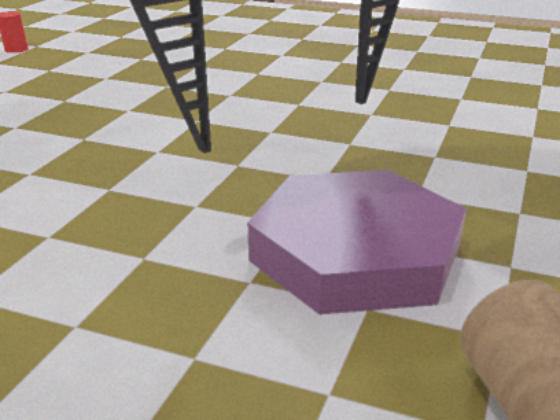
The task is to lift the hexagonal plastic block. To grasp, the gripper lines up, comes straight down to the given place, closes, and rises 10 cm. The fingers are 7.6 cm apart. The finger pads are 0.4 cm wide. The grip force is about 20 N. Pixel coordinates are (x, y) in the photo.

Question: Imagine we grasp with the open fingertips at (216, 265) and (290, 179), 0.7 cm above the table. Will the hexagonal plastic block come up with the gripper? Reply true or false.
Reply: false
